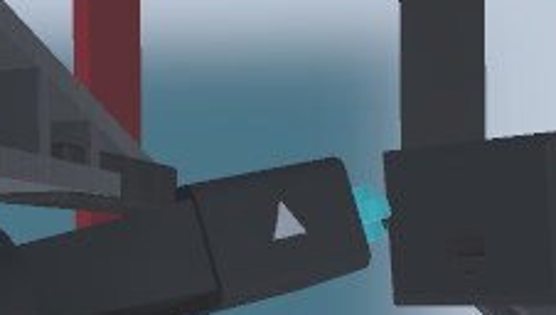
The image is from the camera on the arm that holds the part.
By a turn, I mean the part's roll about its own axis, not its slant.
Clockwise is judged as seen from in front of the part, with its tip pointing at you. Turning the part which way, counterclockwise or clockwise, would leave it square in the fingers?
Counterclockwise
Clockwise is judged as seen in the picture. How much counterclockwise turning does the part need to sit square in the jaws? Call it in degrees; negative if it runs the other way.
-12
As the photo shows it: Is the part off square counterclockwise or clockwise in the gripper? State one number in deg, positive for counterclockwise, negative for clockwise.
12
